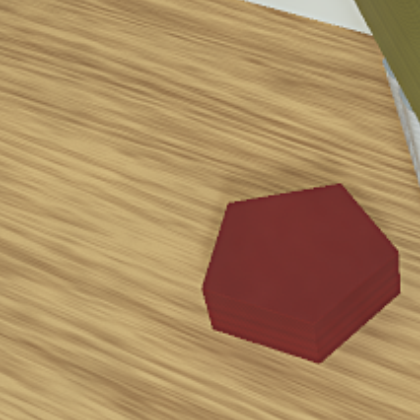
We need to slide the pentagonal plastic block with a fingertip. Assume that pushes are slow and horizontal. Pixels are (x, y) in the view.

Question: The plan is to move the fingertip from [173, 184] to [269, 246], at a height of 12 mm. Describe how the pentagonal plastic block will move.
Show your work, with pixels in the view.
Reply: In the view, it goes mostly right.
The center of mass is at [300, 268].
The push's line passes through the center of mass.
Pushing right, through the center of mass, slides it with almost no turn.
Answer: It slides along with almost no turn.
